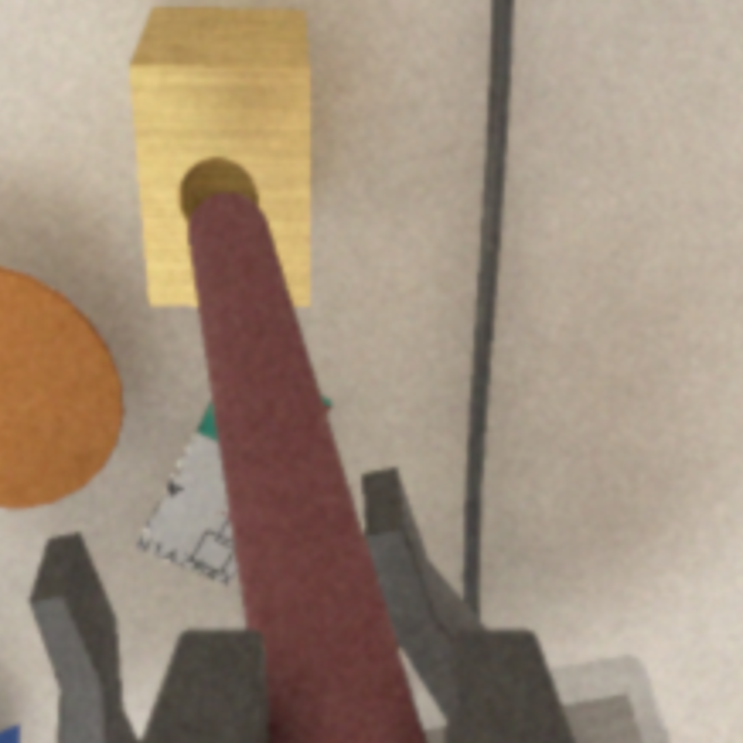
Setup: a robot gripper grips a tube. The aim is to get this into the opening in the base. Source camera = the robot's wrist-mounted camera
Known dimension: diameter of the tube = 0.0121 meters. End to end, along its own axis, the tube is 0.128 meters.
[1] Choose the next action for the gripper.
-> Tilt the tube's tail end 6° left, pivoting on its tip. Move the tube 2.1 mm left. Then guide it straight in.
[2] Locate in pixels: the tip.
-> (229, 236)
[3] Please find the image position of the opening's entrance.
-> (218, 200)
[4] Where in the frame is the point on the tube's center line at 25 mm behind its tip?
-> (244, 302)
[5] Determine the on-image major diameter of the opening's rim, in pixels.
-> 86
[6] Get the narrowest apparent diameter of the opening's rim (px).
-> 79
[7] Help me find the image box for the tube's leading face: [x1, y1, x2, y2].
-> [187, 192, 270, 278]
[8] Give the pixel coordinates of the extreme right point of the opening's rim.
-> (258, 207)
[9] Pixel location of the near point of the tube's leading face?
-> (233, 193)
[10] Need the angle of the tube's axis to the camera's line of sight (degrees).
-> 19
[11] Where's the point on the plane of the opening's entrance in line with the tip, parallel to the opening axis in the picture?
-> (232, 200)
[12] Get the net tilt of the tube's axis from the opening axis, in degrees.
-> 6
